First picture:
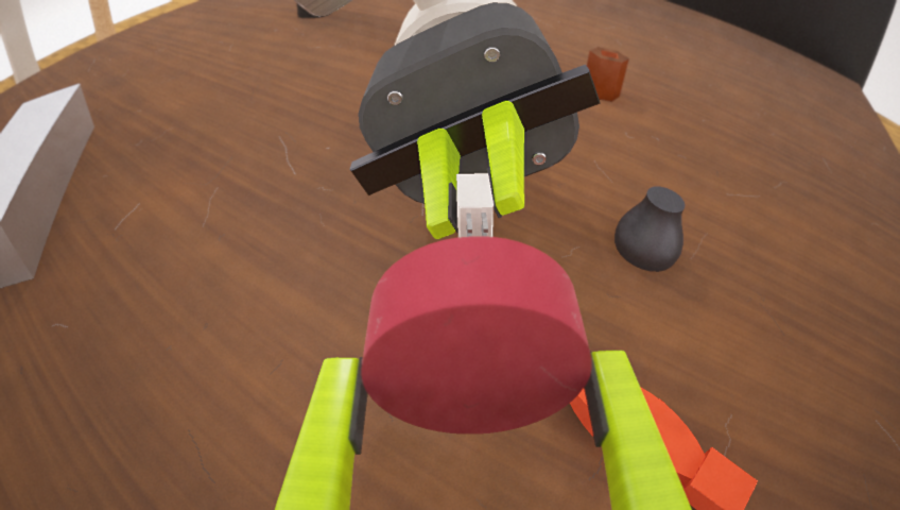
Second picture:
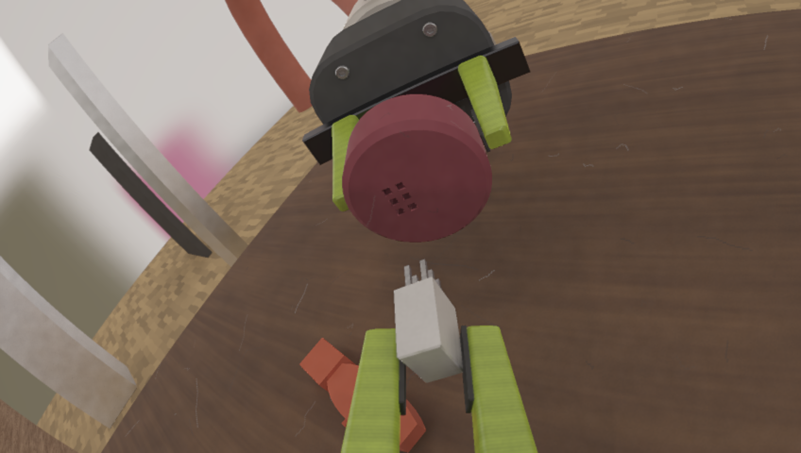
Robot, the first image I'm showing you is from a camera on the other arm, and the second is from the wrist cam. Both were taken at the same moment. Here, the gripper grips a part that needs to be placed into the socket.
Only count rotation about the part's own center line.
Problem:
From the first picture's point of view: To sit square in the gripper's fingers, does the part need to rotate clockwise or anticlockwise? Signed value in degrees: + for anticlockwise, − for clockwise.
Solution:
25
